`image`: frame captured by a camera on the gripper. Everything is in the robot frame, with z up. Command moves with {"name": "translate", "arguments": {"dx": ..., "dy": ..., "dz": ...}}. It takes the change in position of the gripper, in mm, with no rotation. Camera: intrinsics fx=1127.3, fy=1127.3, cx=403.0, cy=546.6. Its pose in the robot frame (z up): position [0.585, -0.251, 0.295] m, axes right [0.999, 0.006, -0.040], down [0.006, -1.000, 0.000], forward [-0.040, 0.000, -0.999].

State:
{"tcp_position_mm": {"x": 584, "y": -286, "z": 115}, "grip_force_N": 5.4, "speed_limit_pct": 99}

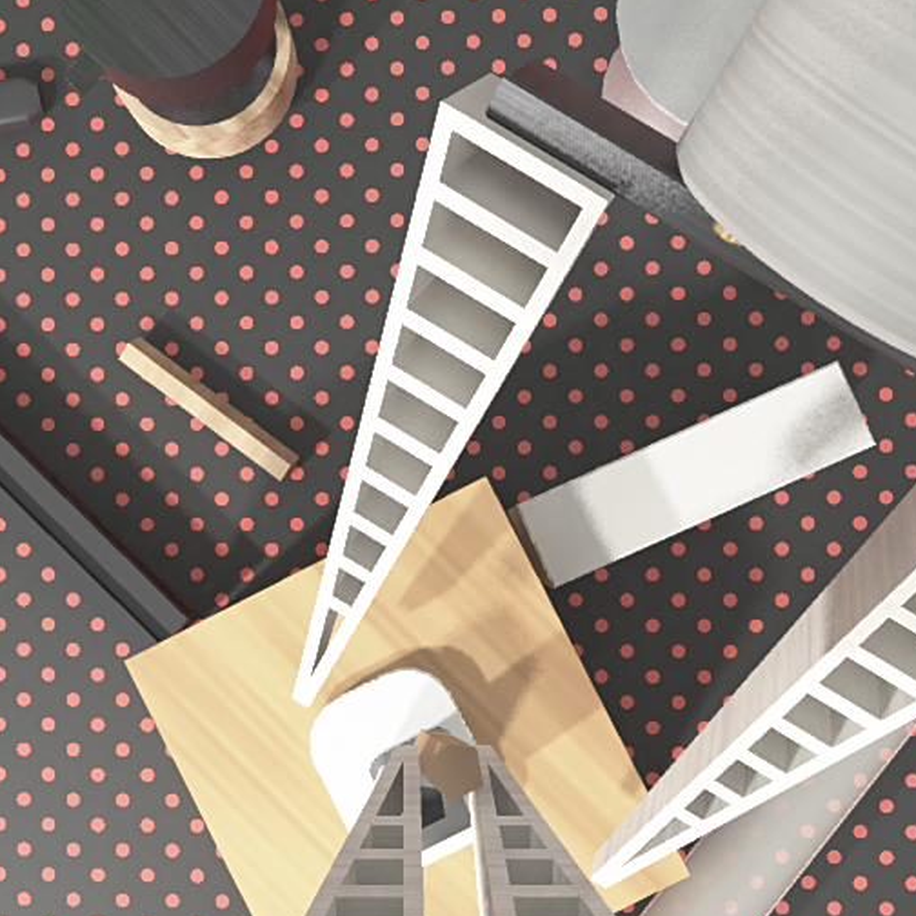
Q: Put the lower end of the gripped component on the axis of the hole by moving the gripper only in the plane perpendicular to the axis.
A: {"name": "translate", "arguments": {"dx": -2, "dy": -11, "dz": 0}}
